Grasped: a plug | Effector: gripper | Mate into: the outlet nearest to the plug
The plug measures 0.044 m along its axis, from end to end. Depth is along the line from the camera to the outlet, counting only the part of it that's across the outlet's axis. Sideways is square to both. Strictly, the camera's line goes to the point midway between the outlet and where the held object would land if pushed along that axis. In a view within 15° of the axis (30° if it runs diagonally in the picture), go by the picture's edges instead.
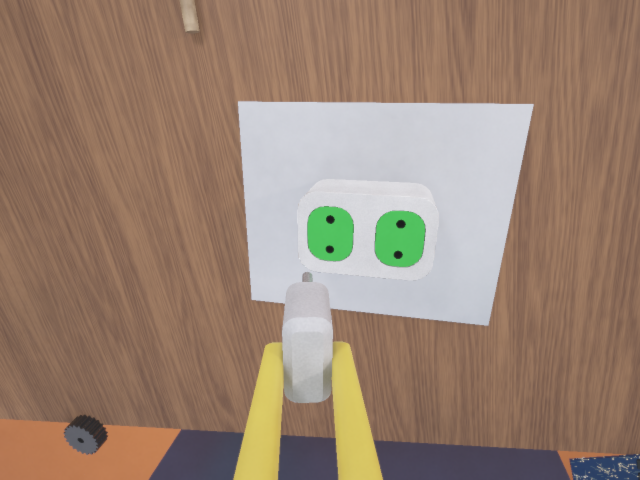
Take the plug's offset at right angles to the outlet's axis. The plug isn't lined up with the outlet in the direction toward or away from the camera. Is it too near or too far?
Too far
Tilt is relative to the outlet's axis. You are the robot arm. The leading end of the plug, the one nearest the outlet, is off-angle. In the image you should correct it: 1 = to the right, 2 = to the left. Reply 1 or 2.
1
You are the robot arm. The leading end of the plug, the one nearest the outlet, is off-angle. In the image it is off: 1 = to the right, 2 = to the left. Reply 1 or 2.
2
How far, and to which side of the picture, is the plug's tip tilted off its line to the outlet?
12.1° to the left
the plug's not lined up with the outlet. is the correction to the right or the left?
to the left
